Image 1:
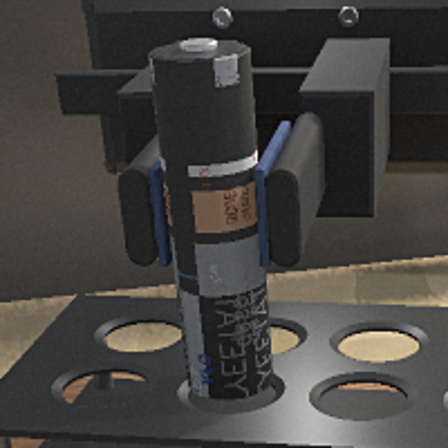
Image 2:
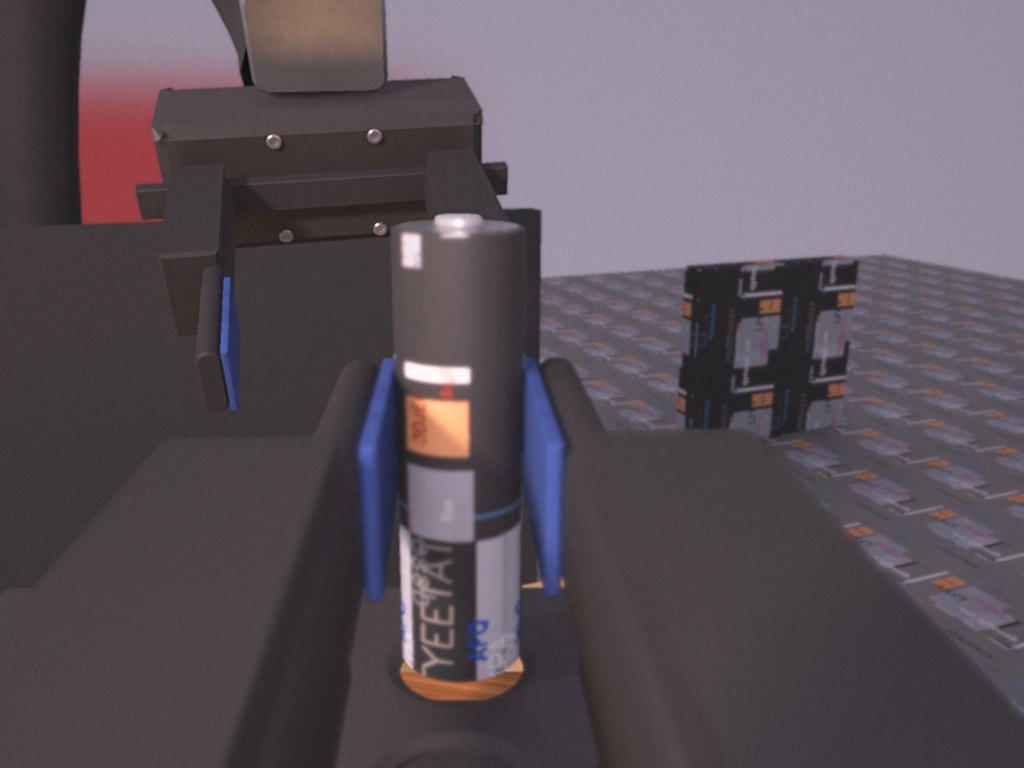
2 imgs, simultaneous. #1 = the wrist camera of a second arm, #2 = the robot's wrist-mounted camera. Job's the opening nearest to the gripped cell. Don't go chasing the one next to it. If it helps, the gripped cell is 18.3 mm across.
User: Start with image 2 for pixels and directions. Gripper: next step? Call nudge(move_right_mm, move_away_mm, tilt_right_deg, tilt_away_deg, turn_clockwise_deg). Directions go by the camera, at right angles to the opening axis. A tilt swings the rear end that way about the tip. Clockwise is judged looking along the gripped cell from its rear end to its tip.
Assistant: nudge(0.0, 0.0, 0, -1, 0)
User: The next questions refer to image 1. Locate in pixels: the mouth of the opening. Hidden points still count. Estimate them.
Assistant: [231, 389]
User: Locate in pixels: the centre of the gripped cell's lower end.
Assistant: [230, 381]
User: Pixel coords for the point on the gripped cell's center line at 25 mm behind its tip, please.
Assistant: [220, 267]
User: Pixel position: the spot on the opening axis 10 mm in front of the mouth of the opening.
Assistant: [227, 346]
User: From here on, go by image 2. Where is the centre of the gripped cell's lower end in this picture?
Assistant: [461, 649]
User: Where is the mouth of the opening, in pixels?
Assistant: [461, 659]
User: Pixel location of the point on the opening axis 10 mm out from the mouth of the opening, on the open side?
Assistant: [461, 602]
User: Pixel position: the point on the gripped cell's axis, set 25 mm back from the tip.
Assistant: [460, 499]
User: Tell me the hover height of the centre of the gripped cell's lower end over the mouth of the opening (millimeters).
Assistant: 1.8
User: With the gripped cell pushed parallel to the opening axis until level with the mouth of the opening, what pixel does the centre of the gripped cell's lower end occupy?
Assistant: [462, 659]
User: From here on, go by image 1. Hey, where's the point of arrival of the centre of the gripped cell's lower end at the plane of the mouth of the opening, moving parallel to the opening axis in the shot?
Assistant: [231, 389]
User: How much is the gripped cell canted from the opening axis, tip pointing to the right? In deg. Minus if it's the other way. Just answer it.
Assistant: 0
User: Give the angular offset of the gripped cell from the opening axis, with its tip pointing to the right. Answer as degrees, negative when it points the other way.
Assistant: 0
